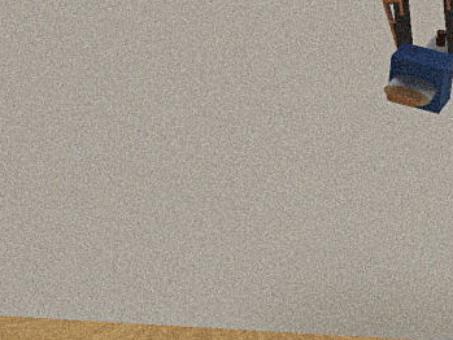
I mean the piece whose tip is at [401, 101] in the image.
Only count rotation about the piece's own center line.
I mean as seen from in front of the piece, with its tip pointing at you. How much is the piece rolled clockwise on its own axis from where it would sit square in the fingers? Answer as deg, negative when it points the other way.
17
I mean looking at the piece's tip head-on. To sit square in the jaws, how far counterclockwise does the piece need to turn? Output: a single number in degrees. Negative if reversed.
17
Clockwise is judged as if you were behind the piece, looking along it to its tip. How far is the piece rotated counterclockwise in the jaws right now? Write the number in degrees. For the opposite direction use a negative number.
17
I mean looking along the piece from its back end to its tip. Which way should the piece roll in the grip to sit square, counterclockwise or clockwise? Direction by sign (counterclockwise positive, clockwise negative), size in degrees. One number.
-17
